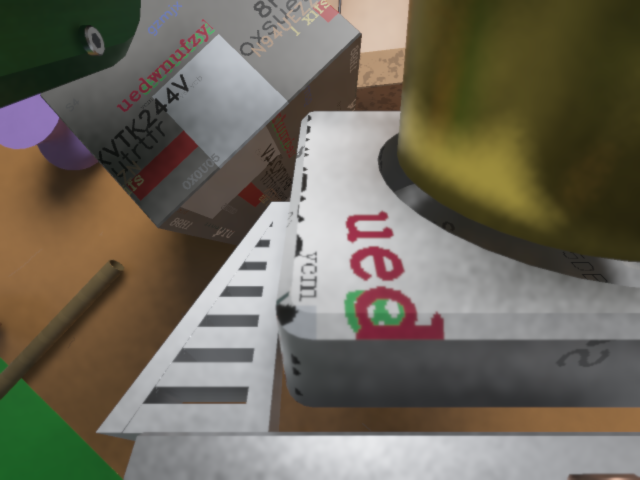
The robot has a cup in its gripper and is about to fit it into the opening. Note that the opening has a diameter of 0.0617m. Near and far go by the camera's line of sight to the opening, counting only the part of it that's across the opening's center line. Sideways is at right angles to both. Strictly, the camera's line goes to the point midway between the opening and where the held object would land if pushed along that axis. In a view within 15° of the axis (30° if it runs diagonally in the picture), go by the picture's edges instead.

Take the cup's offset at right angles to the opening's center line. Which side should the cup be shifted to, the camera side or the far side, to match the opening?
The far side, 1 mm.

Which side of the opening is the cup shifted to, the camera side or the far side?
The camera side, 1 mm.
